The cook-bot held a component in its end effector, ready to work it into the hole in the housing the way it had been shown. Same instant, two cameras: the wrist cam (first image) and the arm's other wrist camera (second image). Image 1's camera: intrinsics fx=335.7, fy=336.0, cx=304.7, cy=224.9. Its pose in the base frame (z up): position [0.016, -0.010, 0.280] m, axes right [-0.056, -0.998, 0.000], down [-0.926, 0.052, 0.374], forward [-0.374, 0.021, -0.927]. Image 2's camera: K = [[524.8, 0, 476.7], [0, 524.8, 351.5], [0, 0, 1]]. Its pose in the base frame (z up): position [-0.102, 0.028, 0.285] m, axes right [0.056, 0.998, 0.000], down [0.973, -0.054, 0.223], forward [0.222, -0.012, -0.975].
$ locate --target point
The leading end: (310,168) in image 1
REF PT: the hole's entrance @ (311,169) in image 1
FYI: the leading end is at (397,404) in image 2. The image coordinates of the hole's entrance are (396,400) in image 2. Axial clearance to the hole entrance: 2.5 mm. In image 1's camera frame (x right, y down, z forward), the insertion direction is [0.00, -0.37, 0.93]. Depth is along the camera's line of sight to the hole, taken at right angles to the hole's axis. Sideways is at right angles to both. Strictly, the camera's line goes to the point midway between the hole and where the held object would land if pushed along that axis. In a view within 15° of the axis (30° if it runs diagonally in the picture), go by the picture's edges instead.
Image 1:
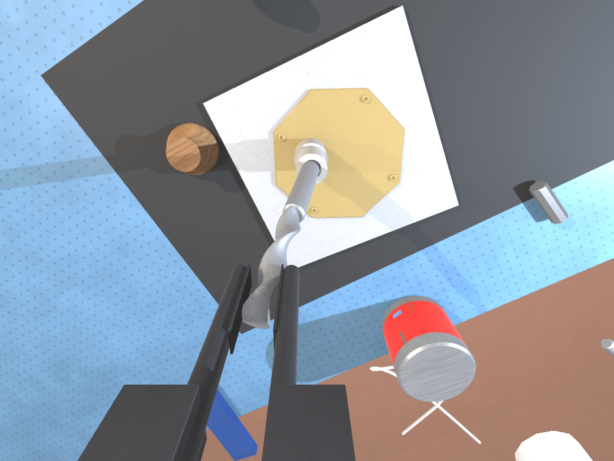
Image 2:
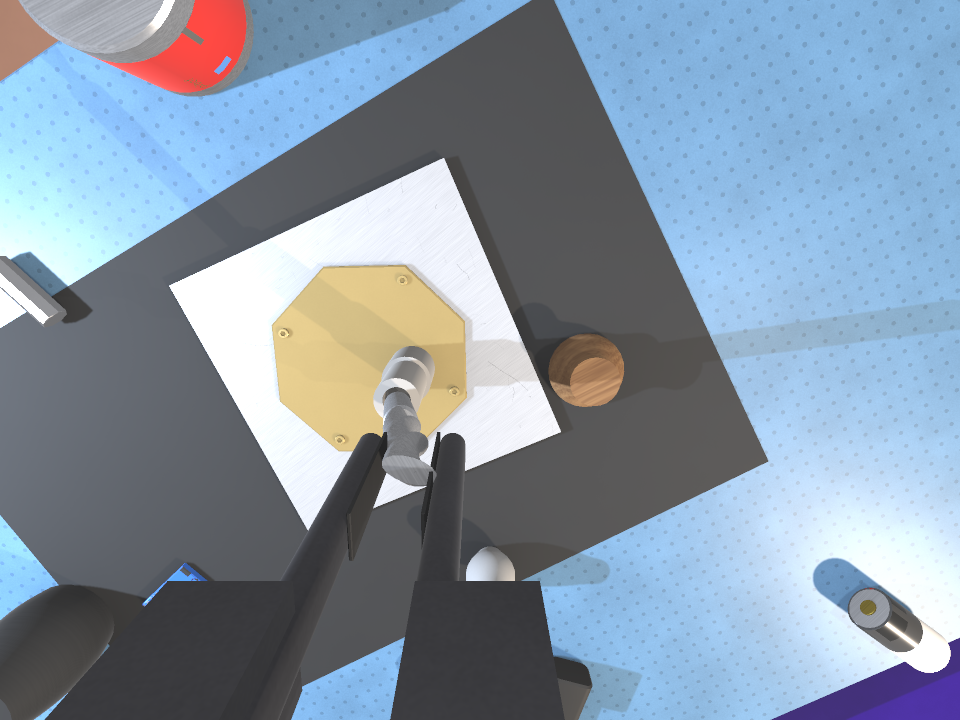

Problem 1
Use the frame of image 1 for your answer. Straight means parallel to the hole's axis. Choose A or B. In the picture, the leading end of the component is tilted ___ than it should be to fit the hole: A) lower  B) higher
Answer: B
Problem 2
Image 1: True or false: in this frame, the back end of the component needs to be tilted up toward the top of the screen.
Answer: True
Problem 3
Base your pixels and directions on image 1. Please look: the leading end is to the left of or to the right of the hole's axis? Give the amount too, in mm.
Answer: 0.8 mm left
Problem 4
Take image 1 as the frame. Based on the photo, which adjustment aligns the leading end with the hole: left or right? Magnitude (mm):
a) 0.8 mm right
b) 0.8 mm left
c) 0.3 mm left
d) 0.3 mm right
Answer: a
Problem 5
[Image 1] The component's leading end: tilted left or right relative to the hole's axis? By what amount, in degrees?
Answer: 10° right
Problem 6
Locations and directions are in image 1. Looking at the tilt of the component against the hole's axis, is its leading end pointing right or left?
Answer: Right
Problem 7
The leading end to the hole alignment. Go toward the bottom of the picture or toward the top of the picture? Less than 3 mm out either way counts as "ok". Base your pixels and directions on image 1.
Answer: ok
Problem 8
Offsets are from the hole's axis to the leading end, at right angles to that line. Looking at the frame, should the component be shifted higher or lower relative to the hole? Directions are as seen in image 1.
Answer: Lower
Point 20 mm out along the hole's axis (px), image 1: (312,176)
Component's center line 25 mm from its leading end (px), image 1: (303,186)
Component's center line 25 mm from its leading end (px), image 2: (398,411)
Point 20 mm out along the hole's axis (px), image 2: (389,416)
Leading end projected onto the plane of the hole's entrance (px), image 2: (398,403)
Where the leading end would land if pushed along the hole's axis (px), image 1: (310,167)
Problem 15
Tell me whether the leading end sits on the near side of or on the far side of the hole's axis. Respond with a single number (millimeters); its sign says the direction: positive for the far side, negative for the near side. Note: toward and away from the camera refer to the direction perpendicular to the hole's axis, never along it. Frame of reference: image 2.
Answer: 0.6
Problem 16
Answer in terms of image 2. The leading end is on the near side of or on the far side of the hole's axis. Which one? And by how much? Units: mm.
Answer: 0.6 mm to the far side
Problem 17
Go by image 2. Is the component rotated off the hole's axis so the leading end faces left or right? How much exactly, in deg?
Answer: 3° left
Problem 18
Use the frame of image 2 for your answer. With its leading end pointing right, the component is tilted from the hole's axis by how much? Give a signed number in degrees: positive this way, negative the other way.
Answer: -3
